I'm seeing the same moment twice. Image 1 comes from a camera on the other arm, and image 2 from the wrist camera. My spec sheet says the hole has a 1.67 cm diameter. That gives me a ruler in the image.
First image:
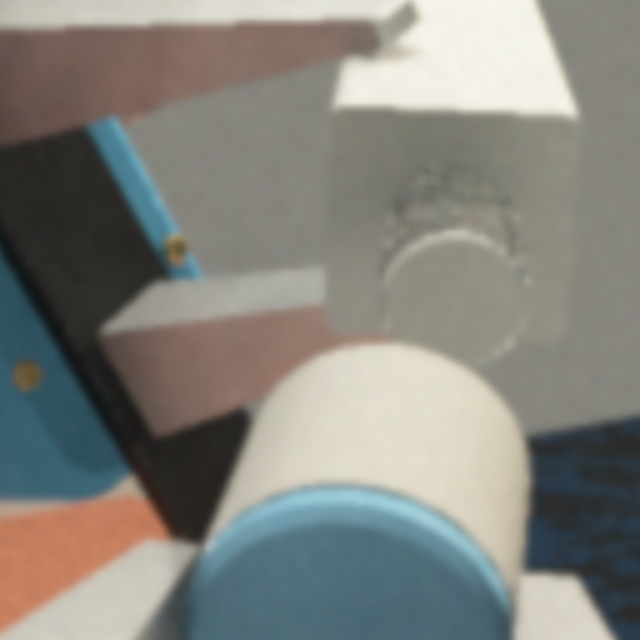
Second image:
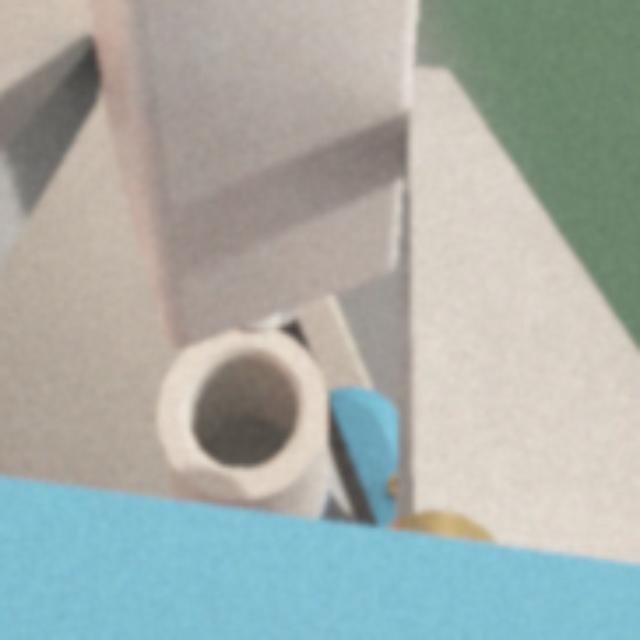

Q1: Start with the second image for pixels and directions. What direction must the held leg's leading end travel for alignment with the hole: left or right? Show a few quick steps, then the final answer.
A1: Tip at [253, 278], hole at [243, 407]
Gap along the axis ≈ 28.0 mm
Pushed straight in, it lands at [260, 376]
Its miss has a component of 20.2 px right
Scale that way ≈ 6.66 px/mm
Offset = 20.2 / 6.66 = 3.0 mm
So: Left
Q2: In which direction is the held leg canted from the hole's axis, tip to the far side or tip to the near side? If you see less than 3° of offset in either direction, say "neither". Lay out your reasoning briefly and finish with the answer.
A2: If it were straight, the held leg would be seen about 30° from end-on
It's seen about 24° from end-on
Its rear end leans 30 - 24 = 6° to the near side, so its tip points to the far side
So: Far side
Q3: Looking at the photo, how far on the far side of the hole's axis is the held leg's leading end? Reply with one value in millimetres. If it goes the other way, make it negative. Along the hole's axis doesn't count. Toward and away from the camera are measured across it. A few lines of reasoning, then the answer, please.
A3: The second image: tip at [253, 278], hole at [243, 407]
The first image: tip at [454, 304], hole at [388, 471]
Let g be the gap along the axis, d the offset away from the second image's camera, and s the offset to the right in the second image
s ≈ 3.0 mm
In the second image it looks 15.5 mm out along the axis: 0.42 g + 0.91 d - 0.02 s = 15.5
In the first image it looks 2.7 mm across the axis (right is positive): 0.92 d - 0.4 s = 2.7
Solving: g = 27.9 mm, d = 4.2 mm
So: 4.2
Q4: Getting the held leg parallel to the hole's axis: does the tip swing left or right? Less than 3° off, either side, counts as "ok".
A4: ok
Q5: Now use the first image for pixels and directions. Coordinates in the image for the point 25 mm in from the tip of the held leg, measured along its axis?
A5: [450, 217]
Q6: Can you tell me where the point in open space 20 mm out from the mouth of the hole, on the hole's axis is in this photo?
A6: [412, 370]
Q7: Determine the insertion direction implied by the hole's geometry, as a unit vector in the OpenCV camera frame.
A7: [-0.08, 0.37, -0.93]
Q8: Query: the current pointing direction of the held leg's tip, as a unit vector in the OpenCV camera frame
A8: [0.03, 0.36, -0.93]
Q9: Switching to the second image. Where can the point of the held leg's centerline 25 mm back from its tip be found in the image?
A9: [248, 189]
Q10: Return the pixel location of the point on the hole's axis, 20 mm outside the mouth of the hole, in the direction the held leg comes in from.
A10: [236, 340]
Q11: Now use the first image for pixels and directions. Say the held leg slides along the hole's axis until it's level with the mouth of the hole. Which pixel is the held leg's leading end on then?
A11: [427, 436]
